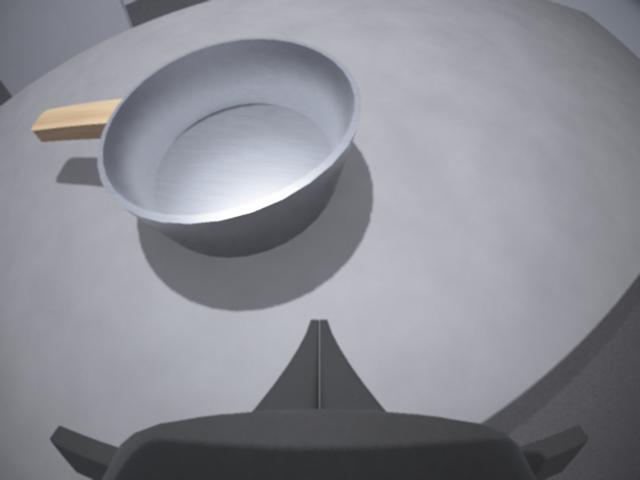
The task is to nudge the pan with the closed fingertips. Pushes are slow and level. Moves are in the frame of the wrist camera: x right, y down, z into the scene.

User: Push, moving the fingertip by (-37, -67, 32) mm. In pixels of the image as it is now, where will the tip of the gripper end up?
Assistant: (242, 175)

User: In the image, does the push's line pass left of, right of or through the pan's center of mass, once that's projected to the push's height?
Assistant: Through it

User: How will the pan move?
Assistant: It slides along with almost no turn.
